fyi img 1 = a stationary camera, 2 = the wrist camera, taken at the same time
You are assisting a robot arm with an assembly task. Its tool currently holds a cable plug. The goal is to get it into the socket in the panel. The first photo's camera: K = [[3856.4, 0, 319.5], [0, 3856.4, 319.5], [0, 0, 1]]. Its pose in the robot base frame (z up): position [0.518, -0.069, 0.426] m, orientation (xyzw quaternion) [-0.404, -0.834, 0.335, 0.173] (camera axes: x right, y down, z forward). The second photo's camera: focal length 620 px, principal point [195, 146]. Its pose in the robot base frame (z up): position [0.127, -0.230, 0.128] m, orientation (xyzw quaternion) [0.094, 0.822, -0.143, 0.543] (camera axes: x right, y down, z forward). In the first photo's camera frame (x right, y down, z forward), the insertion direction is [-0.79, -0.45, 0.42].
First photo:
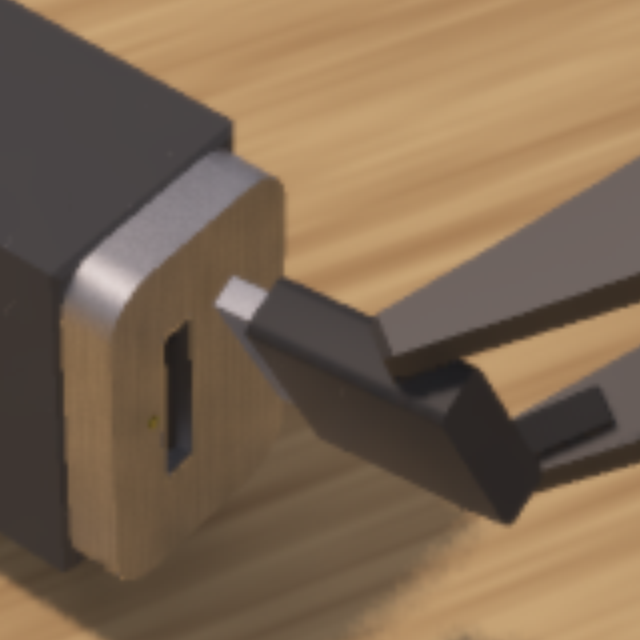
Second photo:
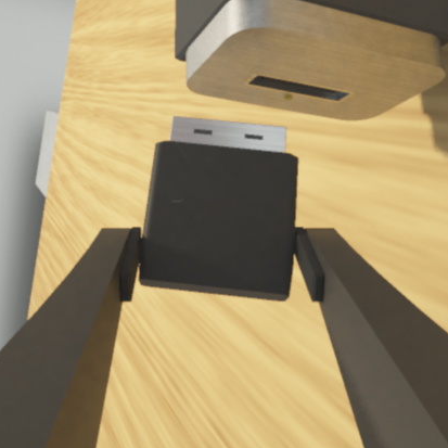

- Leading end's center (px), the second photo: [229, 125]

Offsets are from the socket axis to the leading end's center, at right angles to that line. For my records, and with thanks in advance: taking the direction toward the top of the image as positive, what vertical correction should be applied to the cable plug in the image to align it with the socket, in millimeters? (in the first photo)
-12.1 mm

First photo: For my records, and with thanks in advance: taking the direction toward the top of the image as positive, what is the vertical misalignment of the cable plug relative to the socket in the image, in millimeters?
+12.1 mm
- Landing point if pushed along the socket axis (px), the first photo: [177, 292]
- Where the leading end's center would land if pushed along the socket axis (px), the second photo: [228, 74]

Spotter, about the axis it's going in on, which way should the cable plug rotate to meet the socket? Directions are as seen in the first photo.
Clockwise
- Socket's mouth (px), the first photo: [178, 398]
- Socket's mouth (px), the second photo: [299, 88]
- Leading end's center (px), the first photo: [255, 337]
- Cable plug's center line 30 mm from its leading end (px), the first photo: [441, 425]
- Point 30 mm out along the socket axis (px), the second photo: [307, 204]
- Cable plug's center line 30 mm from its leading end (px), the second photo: [216, 252]
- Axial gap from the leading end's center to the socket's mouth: 13.1 mm
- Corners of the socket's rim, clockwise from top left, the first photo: [164, 340], [190, 317], [191, 453], [166, 476]

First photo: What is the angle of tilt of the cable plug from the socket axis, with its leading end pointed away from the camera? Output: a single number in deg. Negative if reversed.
5

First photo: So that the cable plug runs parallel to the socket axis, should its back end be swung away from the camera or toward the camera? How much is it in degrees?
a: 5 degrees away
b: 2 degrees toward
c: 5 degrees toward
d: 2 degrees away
a
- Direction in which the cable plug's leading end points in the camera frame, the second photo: [0.11, -0.92, 0.38]

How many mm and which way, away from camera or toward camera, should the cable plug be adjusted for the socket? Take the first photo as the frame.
16.0 mm away from the camera.

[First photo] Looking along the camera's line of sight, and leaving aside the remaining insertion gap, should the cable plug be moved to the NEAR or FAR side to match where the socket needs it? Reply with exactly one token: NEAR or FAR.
FAR
